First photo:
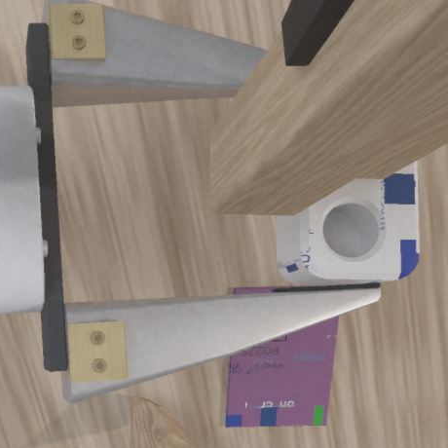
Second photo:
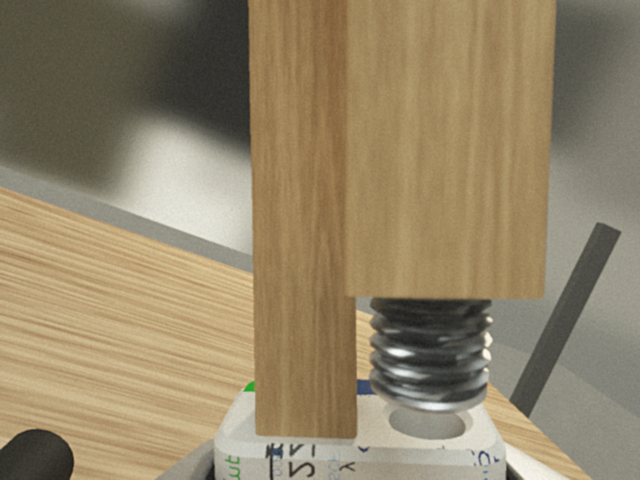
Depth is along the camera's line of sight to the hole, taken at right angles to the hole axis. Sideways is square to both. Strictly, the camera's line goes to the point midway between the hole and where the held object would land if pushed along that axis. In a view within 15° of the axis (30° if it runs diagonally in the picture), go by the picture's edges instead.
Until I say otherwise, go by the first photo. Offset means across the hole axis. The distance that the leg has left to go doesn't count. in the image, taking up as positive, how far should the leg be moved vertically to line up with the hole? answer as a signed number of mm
-27.5 mm
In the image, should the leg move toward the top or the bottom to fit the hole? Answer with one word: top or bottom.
bottom
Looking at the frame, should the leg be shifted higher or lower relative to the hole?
Lower
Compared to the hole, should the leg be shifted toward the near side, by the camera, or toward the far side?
Toward the far side, 32.1 mm.
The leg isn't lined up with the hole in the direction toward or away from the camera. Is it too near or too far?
Too near
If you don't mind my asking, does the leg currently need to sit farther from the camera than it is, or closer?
farther
